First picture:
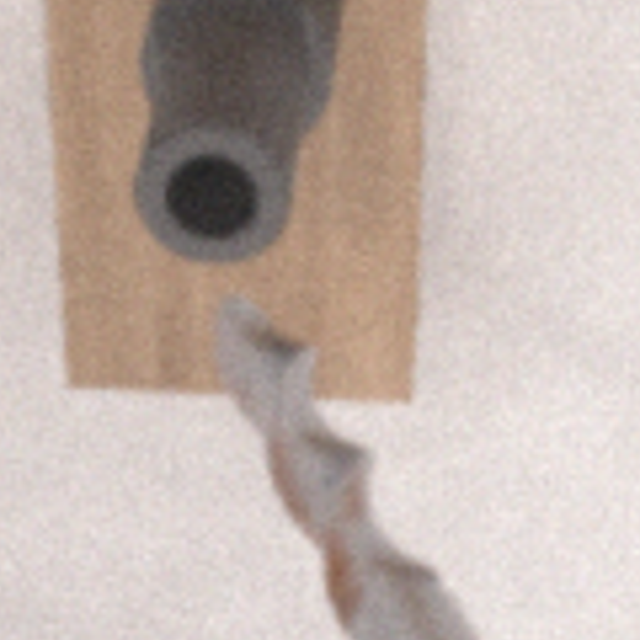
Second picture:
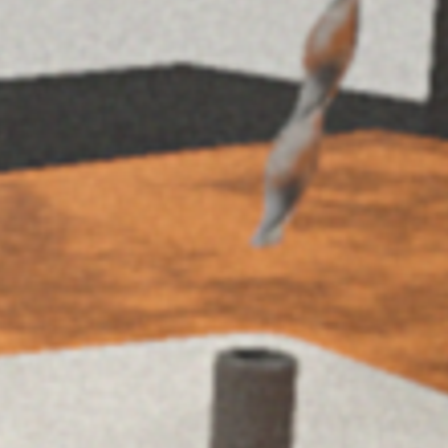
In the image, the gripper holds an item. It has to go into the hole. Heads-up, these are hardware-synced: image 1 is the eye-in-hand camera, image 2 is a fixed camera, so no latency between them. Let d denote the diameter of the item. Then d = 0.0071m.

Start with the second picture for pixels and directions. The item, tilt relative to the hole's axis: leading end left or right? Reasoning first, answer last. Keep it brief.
Leading end at (266, 241)
30 mm back along its center line: (331, 45)
If it were straight, that would be at (279, 27)
The difference has a component of 52.4 px right
At about 7.41 px/mm, that's 52.4 / 7.41 = 7.1 mm
Its rear end leans asin(7.1 / 30) = 14° that way, so its leading end points left
=> Left
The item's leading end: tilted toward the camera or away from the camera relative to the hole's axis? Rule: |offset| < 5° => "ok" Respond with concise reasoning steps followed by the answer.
If it were straight, the item would be seen about 79° from end-on
It's seen about 68° from end-on
Its rear end leans 79 - 68 = 11° toward the camera, so its leading end points away from the camera
=> Away
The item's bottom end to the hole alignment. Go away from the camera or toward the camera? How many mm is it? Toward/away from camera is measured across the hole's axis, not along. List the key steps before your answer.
The second picture: leading end at (266, 241), hole at (256, 355)
The first picture: leading end at (251, 330), hole at (212, 197)
Let g be the gap along the axis, d the offset away from the second picture's camera, and s the offset to the right in the second picture
s ≈ 0.5 mm
In the second picture it looks 16.1 mm out along the axis: 0.97 g + 0.23 d = 16.1
In the first picture it looks 4.6 mm across the axis (right is positive): -0.98 d + 0.17 s = 4.6
Solving: g = 17.7 mm, d = -4.6 mm
=> Away, 4.6 mm
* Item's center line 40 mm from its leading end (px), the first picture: (378, 575)
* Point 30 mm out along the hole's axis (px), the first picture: (172, 406)
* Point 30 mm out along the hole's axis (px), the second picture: (268, 148)
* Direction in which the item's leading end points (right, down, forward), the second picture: [-0.22, 0.85, 0.47]
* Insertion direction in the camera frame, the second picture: [-0.02, 0.97, 0.25]
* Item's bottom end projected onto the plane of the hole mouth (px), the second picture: (259, 362)
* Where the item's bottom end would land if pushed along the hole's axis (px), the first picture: (269, 213)
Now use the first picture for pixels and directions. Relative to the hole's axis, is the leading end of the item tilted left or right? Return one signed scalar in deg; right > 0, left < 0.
-14
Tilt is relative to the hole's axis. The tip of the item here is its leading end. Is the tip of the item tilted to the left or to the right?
The tip is tilted to the left.
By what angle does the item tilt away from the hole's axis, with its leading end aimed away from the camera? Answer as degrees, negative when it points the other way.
11
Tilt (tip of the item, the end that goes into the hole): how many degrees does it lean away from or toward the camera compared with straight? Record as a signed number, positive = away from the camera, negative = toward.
11°
